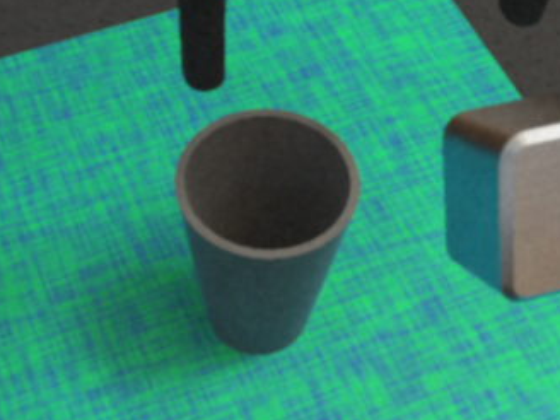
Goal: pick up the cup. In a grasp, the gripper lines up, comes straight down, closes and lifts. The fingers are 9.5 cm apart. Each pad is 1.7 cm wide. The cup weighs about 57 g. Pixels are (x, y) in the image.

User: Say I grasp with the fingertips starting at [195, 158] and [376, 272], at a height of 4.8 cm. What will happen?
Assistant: It's held firmly, and lifts cleanly.
